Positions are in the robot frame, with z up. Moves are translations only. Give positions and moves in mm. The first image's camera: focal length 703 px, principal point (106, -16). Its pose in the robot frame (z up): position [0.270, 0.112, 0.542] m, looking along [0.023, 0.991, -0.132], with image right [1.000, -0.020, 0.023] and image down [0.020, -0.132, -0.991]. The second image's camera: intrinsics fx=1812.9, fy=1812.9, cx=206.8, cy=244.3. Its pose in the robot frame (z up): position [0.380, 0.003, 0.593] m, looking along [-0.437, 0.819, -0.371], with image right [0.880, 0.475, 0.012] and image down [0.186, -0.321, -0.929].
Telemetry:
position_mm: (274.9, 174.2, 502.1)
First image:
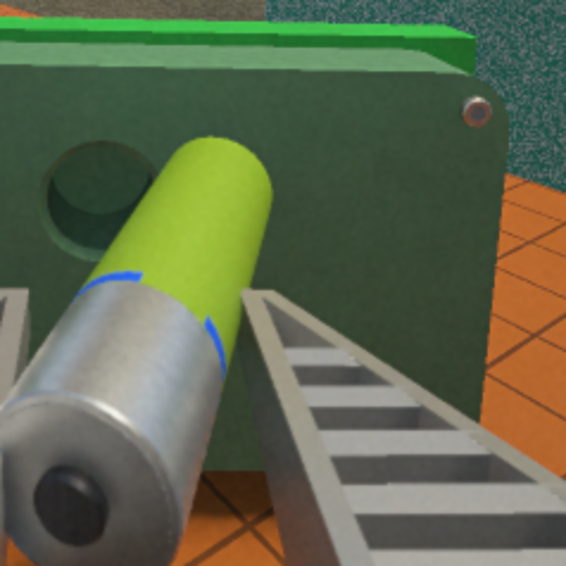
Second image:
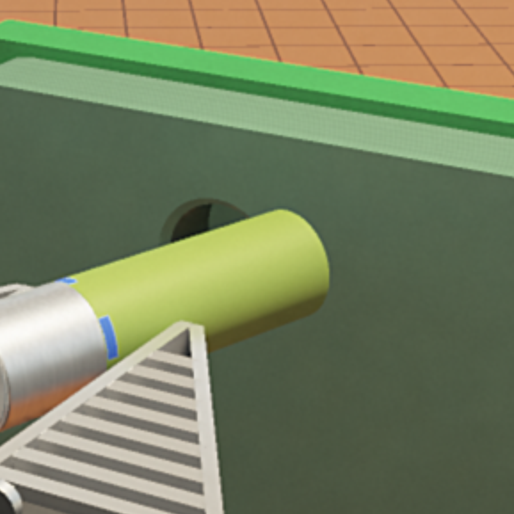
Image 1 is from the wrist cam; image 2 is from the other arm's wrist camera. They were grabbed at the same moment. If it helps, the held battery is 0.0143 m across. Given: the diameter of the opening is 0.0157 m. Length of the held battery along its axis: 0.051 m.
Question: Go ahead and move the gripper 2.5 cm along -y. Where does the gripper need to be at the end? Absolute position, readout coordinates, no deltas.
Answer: (274.9, 149.2, 502.1)
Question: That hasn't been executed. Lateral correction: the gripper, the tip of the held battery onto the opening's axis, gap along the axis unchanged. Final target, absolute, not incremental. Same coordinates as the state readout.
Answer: (260.0, 174.2, 496.9)
